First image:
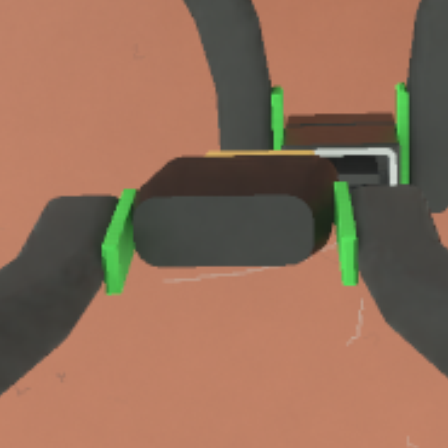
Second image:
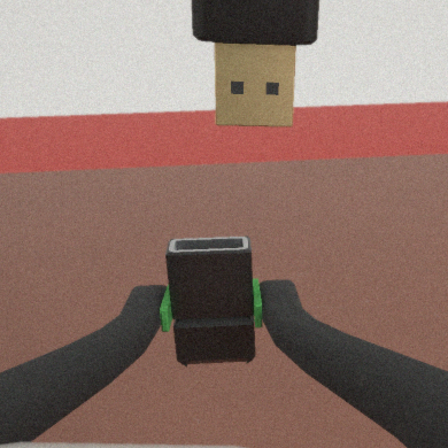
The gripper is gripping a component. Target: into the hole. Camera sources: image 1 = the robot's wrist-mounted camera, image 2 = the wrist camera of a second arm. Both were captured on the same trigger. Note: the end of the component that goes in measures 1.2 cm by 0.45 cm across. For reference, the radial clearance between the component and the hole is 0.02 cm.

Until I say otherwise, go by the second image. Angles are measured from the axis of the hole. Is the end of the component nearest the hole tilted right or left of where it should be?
left
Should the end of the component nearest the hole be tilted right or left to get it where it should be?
right
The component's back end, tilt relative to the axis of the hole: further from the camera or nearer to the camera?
nearer
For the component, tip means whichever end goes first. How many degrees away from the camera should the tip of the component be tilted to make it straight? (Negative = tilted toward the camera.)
-3°
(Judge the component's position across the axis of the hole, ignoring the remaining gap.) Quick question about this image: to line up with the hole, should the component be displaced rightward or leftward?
It should be displaced leftward.
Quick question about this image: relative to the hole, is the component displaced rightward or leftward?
It's displaced rightward.
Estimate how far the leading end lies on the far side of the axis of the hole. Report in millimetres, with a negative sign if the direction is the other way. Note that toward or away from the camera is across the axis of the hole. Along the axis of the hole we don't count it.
-5.7
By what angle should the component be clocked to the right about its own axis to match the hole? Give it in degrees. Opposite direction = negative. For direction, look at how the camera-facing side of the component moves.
0
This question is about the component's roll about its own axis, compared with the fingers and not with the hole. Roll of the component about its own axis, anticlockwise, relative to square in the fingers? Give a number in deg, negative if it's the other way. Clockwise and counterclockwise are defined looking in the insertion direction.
0
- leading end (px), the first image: (262, 170)
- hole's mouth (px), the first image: (341, 174)
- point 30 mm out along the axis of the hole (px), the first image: (341, 236)
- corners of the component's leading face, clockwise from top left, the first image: (207, 151), (315, 149), (316, 189), (209, 191)
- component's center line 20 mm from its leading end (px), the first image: (240, 204)
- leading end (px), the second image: (253, 123)
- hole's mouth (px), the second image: (208, 244)
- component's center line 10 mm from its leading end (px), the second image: (254, 55)
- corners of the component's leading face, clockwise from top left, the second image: (215, 118), (290, 120), (292, 127), (215, 125)
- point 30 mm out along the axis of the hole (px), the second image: (196, 66)
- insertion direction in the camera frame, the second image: [0.01, 0.87, 0.48]
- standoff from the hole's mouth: 22.1 mm
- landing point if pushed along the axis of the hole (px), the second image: (258, 253)
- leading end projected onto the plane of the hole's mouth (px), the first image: (271, 132)
